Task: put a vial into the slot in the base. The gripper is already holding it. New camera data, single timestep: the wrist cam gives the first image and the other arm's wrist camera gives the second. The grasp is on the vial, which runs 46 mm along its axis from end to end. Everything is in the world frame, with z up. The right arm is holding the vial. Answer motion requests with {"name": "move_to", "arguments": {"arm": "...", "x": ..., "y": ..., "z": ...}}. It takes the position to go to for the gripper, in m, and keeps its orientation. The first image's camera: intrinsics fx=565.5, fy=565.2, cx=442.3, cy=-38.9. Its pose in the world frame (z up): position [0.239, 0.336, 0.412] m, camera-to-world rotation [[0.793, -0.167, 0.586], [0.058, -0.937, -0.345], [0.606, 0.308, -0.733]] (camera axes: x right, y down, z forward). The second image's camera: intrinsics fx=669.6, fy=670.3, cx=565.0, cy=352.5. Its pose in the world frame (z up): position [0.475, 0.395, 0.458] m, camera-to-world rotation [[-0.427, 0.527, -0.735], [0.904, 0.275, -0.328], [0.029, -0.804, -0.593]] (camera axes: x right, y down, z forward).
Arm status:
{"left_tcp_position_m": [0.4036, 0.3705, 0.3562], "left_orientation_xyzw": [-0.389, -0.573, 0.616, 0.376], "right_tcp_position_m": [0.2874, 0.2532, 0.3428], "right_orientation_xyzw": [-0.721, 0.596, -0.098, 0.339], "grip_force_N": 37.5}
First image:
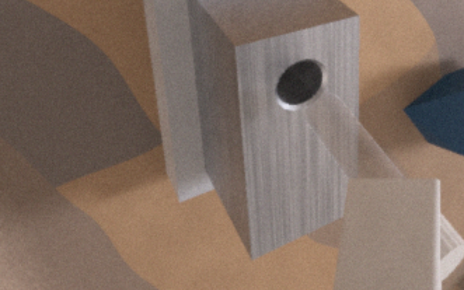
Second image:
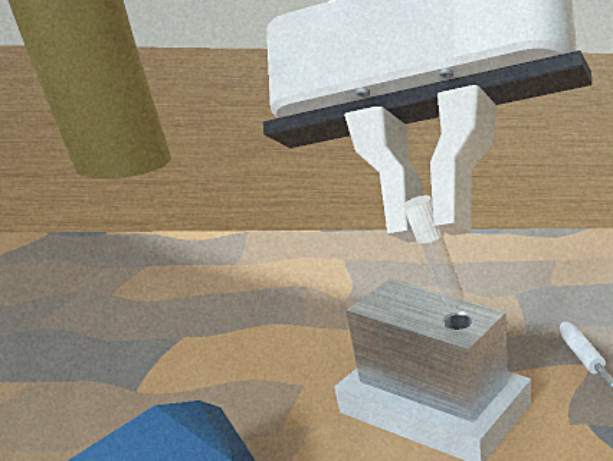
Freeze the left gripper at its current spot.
{"name": "move_to", "arguments": {"arm": "left", "x": 0.4036, "y": 0.3705, "z": 0.3562}}
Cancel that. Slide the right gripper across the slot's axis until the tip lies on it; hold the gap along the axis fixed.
{"name": "move_to", "arguments": {"arm": "right", "x": 0.2874, "y": 0.2532, "z": 0.3428}}
